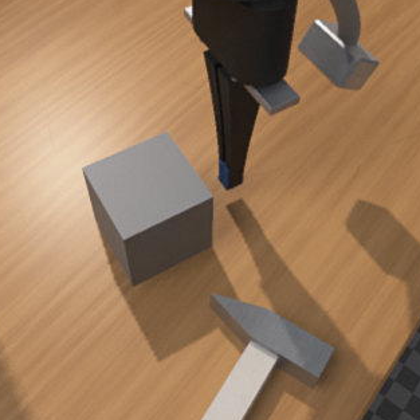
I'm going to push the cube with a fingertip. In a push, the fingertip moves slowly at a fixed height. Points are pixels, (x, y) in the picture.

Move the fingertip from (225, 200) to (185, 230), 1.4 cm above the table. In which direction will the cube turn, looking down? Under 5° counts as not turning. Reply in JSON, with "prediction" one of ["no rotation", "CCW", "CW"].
{"prediction": "CW"}
